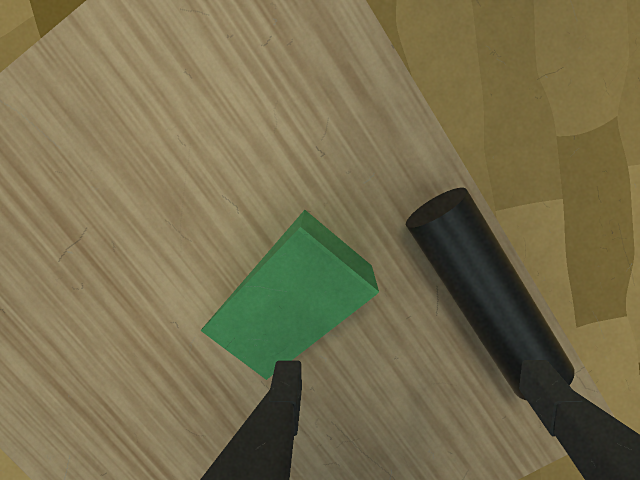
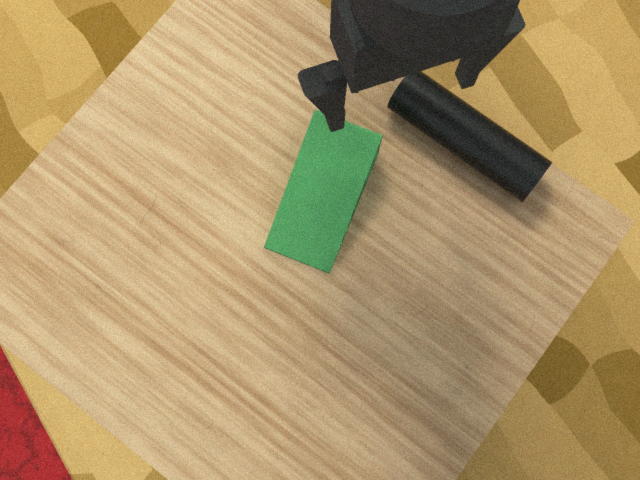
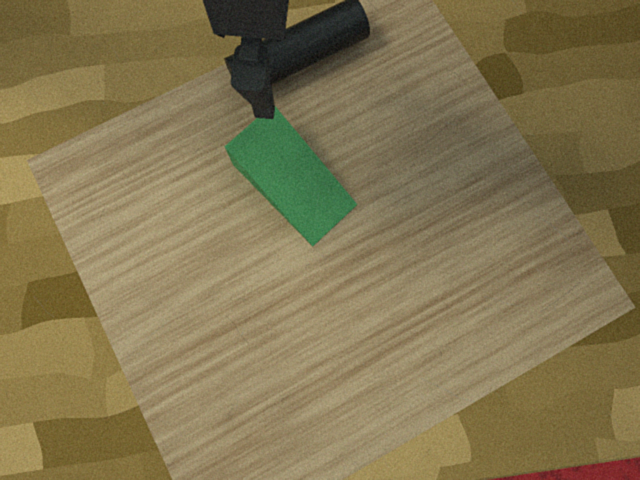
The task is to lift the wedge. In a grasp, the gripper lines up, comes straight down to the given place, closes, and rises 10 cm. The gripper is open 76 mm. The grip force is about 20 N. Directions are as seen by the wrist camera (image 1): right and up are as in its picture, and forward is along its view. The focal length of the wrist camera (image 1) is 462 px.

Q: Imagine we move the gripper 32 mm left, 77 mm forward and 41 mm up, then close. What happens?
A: It slips out as the fingers close.

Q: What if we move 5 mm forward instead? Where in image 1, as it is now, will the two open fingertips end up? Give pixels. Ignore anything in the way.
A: (302, 371) and (513, 370)

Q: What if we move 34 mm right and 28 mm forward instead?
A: (386, 355) and (573, 355)

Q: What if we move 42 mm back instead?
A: (295, 422) and (590, 422)

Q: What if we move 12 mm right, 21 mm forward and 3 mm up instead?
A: (335, 352) and (528, 352)
